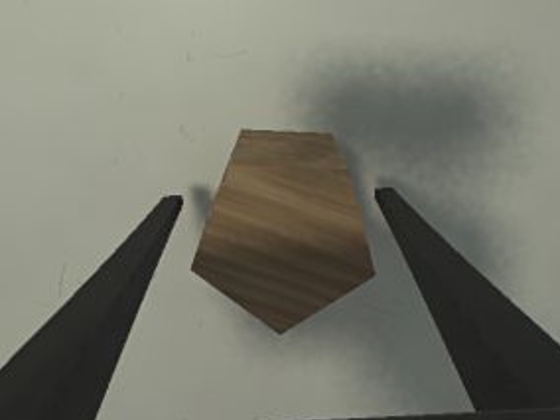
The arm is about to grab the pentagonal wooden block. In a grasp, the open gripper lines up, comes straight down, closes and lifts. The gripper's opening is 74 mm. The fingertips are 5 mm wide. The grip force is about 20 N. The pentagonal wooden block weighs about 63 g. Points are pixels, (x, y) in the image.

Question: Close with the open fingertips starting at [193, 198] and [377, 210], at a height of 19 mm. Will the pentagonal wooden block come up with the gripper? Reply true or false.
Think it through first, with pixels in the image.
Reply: Way in: clear.
The fingers overlap it by 19 mm from their tips.
Width at the pads: 57 mm
Once gripped, the pads press on it about 20° from head-on.
Weight: about 63 g
Center of mass: [283, 214], 4 mm horizontally from the middle of where it's gripped
The pads can hold that.
Answer: true
